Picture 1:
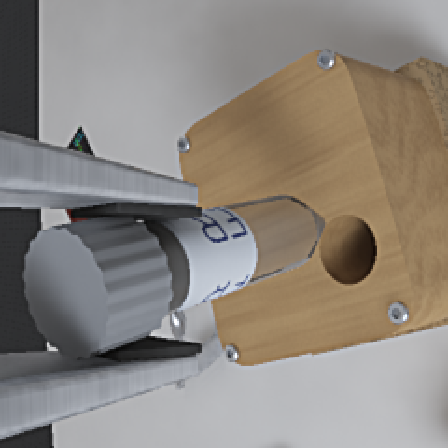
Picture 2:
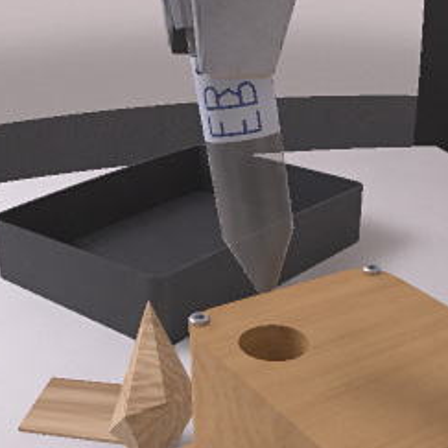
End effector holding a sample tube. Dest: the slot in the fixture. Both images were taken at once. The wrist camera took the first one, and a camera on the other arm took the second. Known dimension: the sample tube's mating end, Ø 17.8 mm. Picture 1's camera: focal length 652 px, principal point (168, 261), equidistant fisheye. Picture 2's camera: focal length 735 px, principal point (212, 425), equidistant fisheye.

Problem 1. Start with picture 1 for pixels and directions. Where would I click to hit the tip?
(317, 222)
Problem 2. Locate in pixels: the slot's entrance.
(347, 249)
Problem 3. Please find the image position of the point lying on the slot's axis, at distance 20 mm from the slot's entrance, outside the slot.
(304, 253)
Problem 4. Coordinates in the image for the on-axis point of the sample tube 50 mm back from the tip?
(192, 258)
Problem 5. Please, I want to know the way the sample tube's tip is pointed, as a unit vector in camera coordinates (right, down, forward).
[0.67, -0.18, 0.72]
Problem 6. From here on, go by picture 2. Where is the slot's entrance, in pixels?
(273, 342)
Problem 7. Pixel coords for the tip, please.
(266, 290)
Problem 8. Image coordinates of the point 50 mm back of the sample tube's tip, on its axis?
(236, 96)
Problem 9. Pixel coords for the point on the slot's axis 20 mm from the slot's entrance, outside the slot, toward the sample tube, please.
(275, 278)
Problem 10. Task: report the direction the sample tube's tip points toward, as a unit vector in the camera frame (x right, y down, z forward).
[0.17, 0.83, 0.53]
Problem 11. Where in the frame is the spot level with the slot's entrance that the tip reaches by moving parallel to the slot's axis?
(264, 359)
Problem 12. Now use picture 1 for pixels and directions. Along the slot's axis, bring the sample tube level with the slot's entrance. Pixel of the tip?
(361, 221)
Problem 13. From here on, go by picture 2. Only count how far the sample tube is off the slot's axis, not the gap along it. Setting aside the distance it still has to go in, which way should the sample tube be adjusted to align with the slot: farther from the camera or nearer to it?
Farther
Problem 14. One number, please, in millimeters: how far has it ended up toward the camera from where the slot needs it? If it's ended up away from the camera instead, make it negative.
+9.1 mm
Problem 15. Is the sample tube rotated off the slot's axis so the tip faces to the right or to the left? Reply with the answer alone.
right
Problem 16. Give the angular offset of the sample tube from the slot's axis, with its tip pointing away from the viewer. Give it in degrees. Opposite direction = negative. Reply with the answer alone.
-4
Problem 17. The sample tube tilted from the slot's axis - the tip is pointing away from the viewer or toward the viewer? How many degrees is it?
toward, 4°
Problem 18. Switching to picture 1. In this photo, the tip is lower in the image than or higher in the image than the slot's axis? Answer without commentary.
higher
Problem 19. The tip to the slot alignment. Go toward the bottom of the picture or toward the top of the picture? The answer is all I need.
down
